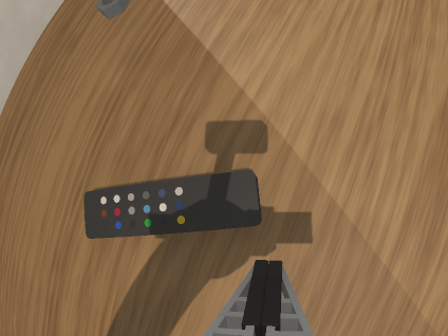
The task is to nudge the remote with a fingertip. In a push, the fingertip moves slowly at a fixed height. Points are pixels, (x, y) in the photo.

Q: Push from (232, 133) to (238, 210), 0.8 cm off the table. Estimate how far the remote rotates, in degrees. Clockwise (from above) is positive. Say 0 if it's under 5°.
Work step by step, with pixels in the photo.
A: In the photo, it goes mostly down.
The center of mass is at (163, 208).
The push's line passes right of the center of mass.
Pushing down, right of the center of mass, turns it clockwise.
Answer: 21
